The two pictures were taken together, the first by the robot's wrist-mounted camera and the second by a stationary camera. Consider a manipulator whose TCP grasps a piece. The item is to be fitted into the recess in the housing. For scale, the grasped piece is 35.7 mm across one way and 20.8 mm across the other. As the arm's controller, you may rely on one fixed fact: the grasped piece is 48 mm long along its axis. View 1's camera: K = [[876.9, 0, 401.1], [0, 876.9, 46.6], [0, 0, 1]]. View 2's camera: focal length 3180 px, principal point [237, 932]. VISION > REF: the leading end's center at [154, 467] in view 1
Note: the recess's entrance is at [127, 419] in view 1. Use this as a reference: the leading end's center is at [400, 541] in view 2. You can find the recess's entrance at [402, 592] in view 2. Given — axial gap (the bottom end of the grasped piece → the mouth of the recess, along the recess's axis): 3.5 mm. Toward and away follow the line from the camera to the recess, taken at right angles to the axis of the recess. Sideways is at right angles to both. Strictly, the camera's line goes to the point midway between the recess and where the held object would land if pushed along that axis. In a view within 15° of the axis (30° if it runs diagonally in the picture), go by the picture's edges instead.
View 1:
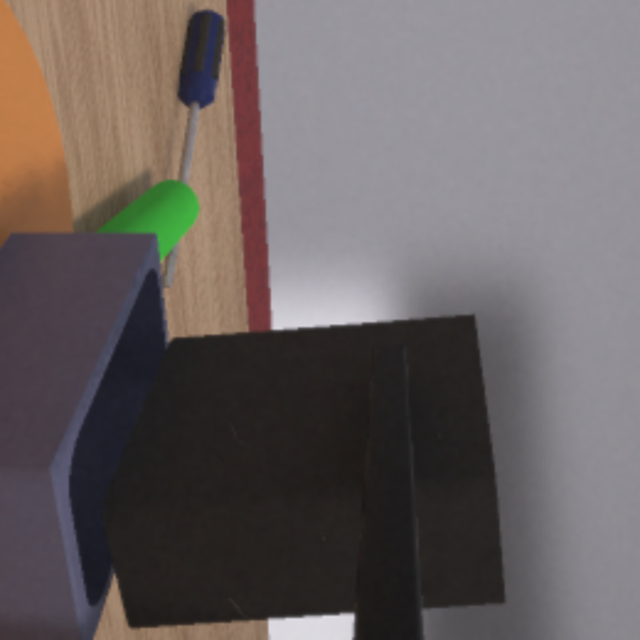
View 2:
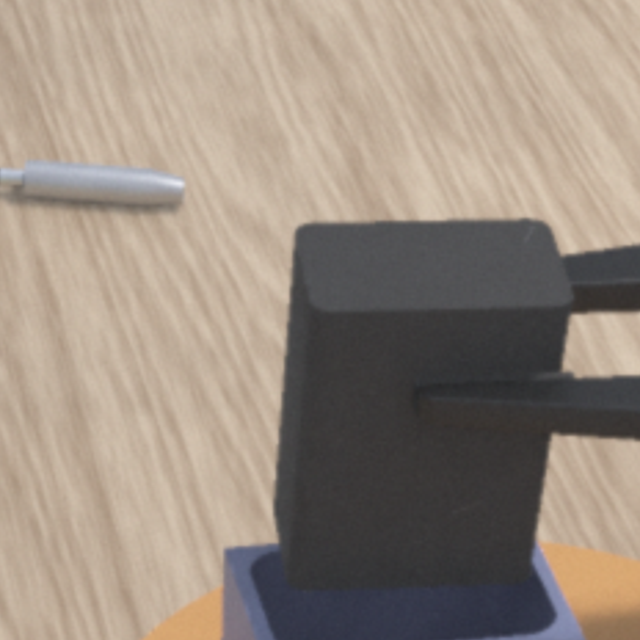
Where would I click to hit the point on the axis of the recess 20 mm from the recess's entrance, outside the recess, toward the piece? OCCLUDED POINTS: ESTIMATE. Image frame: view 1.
[269, 419]
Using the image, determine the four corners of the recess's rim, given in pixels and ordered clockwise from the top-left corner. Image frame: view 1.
[155, 253], [170, 386], [91, 628], [63, 466]
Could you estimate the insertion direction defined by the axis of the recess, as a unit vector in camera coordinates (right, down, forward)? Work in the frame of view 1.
[-1.00, 0.00, -0.01]
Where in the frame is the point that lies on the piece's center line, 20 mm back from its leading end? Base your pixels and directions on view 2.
[413, 430]
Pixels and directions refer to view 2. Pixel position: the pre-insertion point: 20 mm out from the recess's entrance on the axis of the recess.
[411, 473]
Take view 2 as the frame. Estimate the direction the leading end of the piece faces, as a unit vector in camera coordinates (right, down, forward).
[-0.05, 0.69, 0.72]
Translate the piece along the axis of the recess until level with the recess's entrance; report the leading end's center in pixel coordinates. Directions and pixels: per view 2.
[399, 562]
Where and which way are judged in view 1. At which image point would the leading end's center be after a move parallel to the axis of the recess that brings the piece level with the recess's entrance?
[130, 467]
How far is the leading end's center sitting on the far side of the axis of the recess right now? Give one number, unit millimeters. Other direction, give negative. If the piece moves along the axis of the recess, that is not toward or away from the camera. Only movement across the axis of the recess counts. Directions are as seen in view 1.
4.5
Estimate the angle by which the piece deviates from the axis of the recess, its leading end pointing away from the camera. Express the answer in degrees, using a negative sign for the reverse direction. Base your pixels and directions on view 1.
4
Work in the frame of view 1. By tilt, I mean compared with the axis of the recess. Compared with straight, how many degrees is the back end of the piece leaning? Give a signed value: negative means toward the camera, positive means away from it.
-4°
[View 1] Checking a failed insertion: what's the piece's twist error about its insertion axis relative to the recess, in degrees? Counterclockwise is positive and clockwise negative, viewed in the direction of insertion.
-4°
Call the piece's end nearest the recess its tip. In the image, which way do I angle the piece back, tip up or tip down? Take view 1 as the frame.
Tip up
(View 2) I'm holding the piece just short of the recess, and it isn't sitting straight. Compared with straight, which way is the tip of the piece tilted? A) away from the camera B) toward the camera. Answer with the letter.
A
